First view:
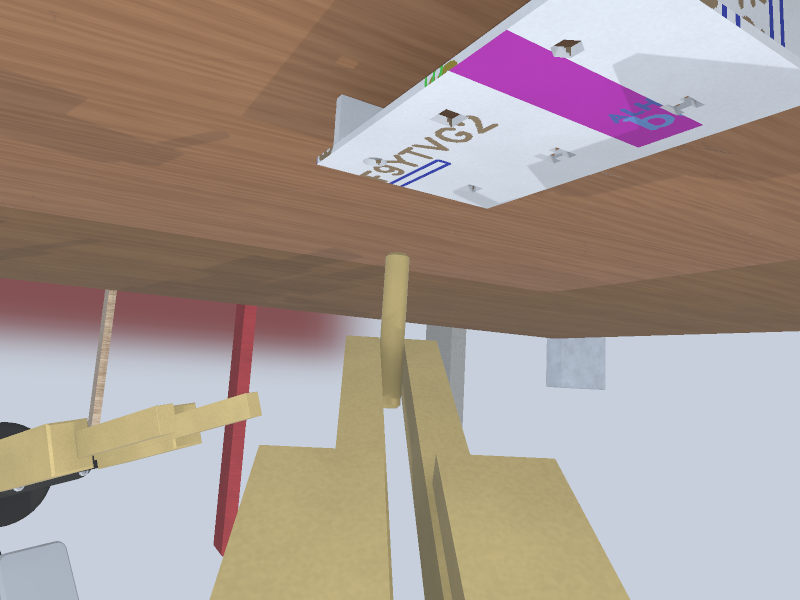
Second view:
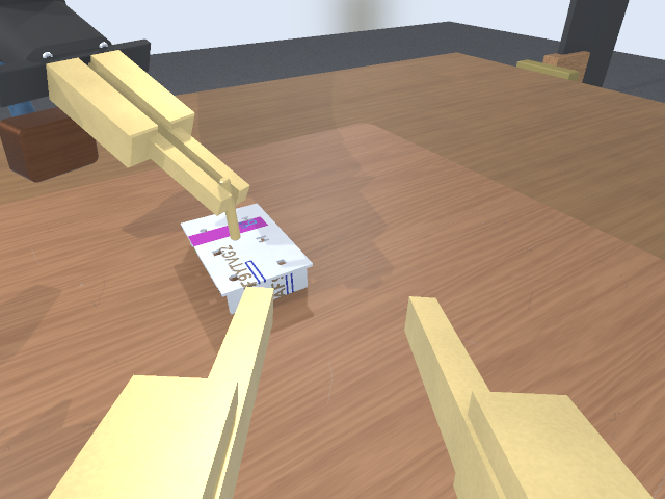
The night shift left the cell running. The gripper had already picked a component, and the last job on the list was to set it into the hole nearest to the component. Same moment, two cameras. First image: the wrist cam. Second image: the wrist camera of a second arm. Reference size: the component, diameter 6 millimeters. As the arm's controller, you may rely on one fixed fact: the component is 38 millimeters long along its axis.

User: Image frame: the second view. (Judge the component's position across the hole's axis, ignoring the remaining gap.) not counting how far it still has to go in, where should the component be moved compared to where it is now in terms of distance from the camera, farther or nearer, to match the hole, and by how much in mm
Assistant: nearer, 5.4 mm
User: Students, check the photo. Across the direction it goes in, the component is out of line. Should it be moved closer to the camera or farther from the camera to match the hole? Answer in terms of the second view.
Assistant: Closer
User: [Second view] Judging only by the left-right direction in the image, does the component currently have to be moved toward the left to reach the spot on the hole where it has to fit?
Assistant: Yes
